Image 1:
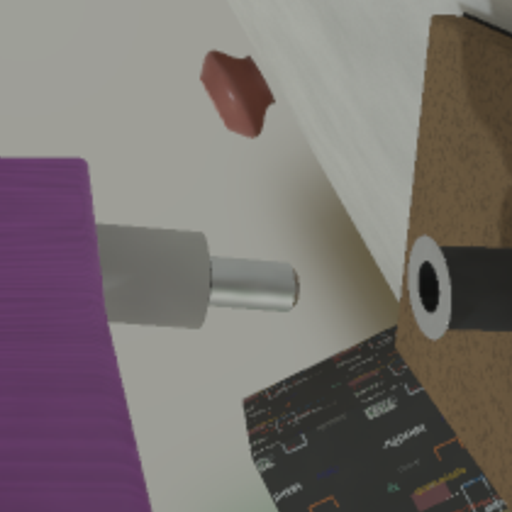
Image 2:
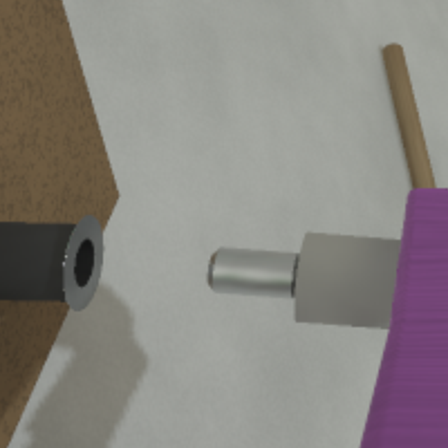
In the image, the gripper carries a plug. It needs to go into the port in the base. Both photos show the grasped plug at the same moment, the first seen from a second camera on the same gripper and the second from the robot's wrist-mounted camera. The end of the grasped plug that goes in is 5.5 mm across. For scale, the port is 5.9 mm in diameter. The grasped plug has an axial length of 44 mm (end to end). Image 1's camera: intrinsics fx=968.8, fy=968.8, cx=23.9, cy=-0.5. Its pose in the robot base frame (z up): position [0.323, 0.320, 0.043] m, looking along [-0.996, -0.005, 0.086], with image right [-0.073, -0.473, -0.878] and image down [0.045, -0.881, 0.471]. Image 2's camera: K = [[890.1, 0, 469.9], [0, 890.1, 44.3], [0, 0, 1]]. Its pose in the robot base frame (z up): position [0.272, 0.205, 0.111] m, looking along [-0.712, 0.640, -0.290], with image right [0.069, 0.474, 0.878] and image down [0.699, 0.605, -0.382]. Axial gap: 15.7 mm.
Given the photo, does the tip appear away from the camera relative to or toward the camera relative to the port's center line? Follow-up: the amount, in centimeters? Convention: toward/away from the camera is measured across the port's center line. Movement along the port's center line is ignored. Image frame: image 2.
Toward, 0.1 cm
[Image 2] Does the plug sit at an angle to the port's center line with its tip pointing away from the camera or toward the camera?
Toward
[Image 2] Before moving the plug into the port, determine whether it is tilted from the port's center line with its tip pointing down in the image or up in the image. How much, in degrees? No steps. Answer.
Up, 3°
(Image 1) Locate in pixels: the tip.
(294, 287)
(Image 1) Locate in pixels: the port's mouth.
(428, 287)
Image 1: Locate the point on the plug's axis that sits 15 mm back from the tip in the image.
(164, 277)
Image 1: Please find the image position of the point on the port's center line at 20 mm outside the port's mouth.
(255, 282)
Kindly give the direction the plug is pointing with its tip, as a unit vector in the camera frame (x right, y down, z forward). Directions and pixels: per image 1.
[1.00, 0.09, 0.03]
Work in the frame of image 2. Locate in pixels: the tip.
(211, 269)
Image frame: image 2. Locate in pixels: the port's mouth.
(84, 262)
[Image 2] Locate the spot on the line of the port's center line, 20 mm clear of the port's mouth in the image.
(247, 266)
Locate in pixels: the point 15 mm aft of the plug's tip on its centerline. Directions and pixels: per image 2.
(334, 279)
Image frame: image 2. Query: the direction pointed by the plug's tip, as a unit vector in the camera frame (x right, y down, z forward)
[-1.00, -0.09, -0.04]
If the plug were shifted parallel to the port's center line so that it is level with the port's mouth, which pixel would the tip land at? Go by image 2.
(82, 266)
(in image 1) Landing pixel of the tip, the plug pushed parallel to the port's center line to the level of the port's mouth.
(431, 291)
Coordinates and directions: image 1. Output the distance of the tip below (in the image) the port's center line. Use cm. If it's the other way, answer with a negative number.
0.0
